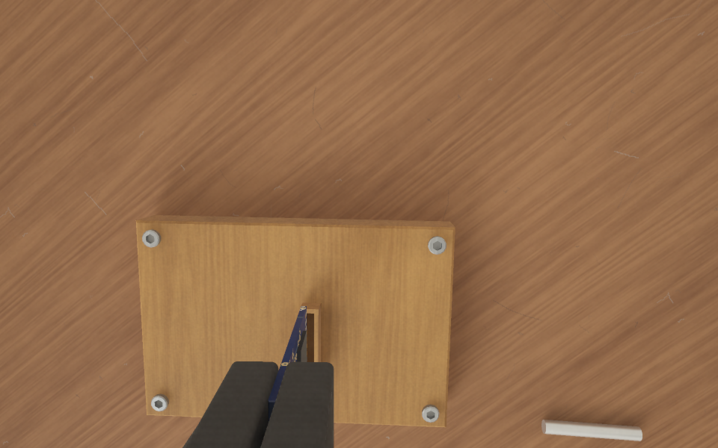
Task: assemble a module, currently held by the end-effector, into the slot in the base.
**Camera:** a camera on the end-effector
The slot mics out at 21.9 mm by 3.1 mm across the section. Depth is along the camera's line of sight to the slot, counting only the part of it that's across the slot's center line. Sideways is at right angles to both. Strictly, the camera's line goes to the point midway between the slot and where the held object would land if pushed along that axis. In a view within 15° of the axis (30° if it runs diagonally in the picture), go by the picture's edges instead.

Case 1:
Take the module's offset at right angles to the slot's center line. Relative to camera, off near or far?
Near

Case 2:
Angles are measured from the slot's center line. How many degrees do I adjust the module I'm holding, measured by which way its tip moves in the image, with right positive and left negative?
3°

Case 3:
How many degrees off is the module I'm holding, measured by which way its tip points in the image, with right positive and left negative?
-3°

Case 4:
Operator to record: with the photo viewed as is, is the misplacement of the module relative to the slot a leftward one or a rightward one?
Leftward

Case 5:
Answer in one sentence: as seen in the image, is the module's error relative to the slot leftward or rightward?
Its error is leftward.

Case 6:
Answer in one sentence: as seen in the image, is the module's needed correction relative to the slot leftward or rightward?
Its needed correction is rightward.
